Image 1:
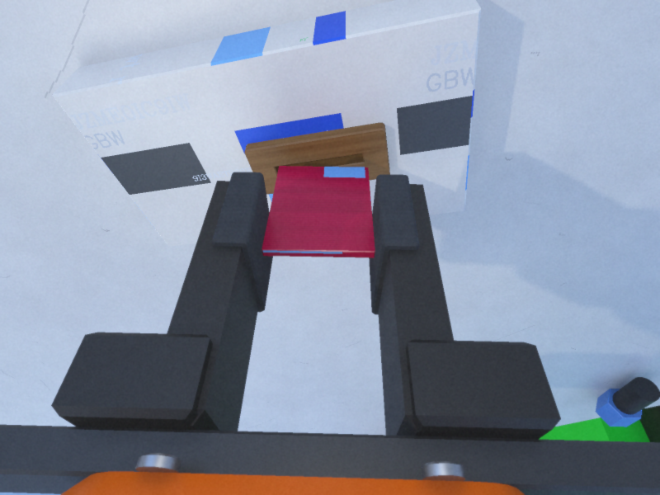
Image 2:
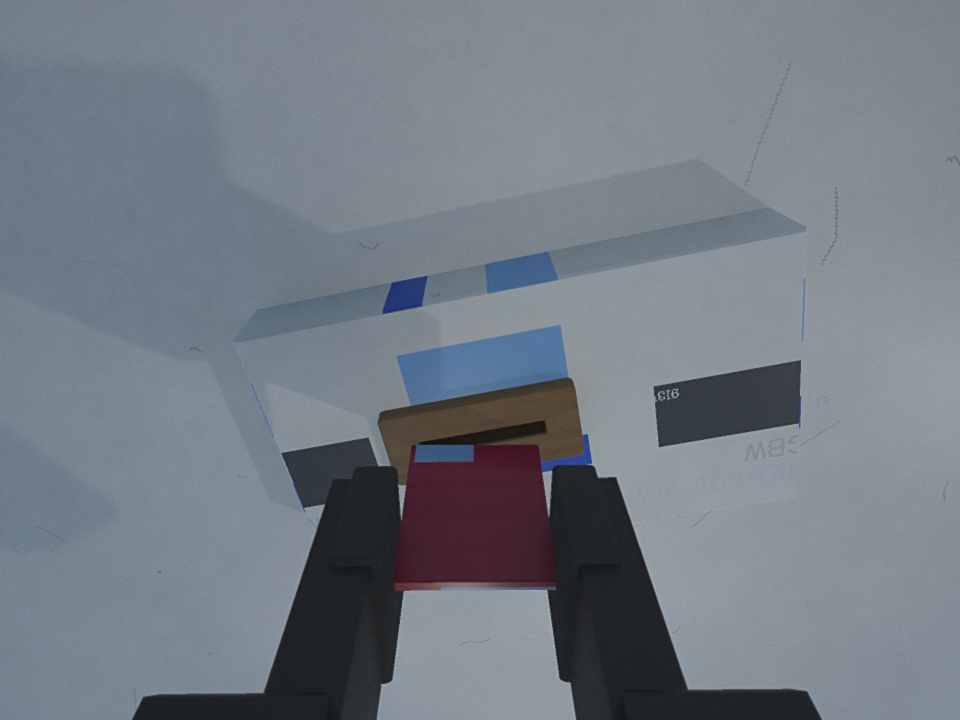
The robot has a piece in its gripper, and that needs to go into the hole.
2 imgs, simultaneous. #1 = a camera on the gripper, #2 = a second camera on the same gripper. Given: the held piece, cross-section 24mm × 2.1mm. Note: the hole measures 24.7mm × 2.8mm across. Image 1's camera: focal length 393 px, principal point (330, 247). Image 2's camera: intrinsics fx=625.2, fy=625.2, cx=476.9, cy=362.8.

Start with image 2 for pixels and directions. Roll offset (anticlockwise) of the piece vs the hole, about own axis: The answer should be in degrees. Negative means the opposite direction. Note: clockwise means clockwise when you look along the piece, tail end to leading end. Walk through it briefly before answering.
Across its leading end, its midline runs from (411, 448) to (538, 448)
Matched to the hole, that would run from (413, 458) to (537, 438)
So it's rolled about 11° clockwise
Final answer: -11
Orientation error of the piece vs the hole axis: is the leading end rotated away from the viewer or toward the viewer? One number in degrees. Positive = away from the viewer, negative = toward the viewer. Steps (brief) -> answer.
Leading end at (474, 448)
30 mm back along its center line: (475, 575)
If it were straight, that would be at (475, 564)
The difference has a component of 10.9 px away from the viewer
At about 5.02 px/mm, that's 10.9 / 5.02 = 2.2 mm
Its tail end leans asin(2.2 / 30) = 4° that way, so its leading end points toward the viewer
Final answer: -4
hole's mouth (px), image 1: (318, 164)
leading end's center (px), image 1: (323, 169)
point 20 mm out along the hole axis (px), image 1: (315, 215)
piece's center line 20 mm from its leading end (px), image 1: (320, 217)
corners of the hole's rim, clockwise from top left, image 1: (274, 167), (362, 154), (363, 162), (277, 175)
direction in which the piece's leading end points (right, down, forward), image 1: [0.02, -0.71, 0.71]
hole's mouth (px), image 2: (482, 438)
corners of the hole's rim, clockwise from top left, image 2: (418, 443), (544, 421), (546, 433), (422, 454)
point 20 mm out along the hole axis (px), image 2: (484, 505)
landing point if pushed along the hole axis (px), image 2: (474, 440)
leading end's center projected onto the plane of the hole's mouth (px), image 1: (324, 163)
